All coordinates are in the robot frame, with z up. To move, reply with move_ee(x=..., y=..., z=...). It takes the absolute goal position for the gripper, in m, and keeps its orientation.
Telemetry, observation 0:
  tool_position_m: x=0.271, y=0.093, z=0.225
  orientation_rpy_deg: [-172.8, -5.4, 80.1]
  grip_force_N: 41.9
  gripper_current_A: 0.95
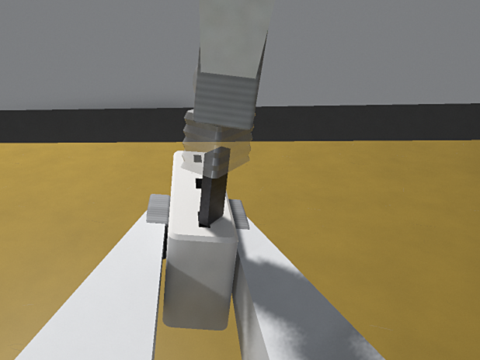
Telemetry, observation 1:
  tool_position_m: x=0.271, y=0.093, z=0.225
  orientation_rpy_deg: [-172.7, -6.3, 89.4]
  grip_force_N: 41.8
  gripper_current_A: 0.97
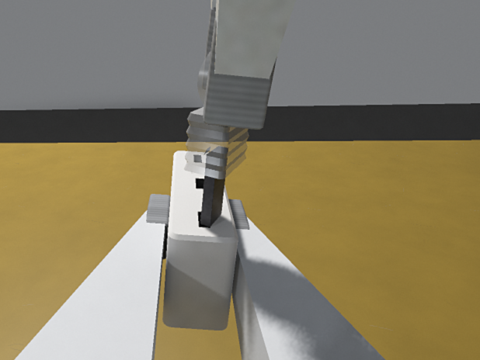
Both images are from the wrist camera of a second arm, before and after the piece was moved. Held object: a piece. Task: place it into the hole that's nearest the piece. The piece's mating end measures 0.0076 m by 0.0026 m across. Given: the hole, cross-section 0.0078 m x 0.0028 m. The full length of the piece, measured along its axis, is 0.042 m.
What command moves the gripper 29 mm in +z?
move_ee(x=0.271, y=0.093, z=0.254)
